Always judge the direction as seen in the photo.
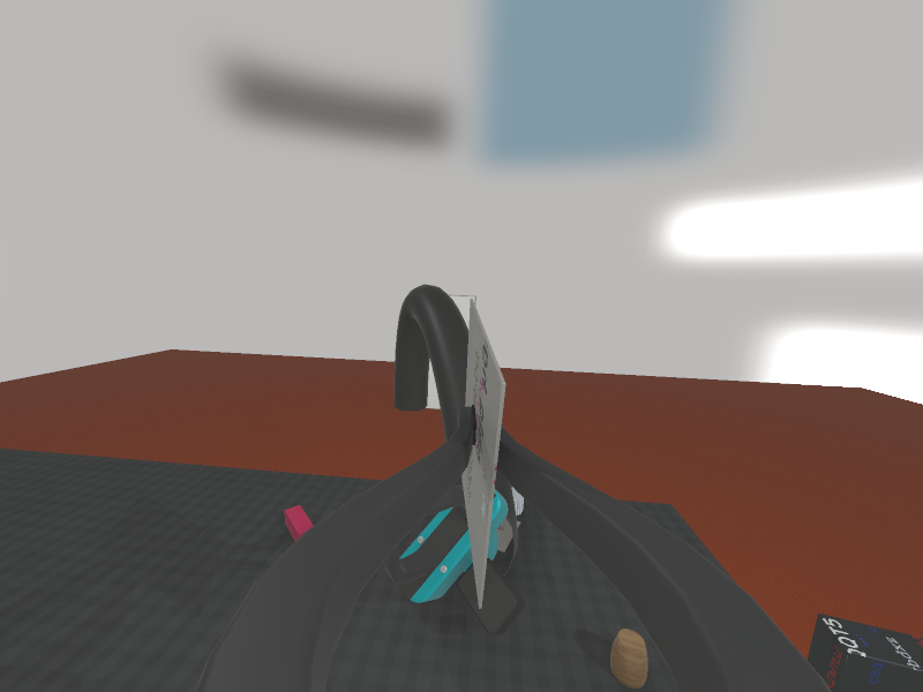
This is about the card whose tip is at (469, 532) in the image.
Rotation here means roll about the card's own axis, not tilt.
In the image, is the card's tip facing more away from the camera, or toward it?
away
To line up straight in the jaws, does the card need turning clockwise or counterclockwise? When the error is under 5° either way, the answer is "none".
clockwise
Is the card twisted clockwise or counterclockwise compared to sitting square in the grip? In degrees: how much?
7° counterclockwise
